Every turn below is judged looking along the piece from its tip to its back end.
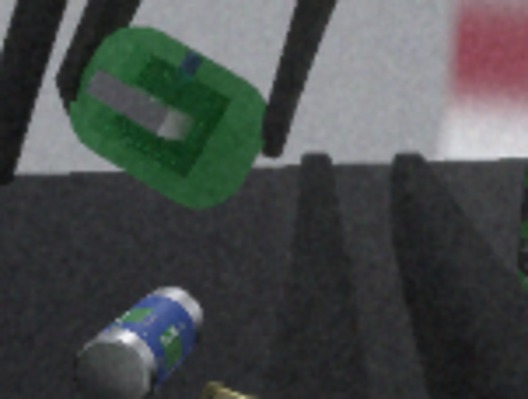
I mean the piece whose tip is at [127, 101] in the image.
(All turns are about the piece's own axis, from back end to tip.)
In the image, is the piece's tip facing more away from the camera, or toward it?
toward
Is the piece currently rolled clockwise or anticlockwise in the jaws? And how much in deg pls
clockwise, 19°
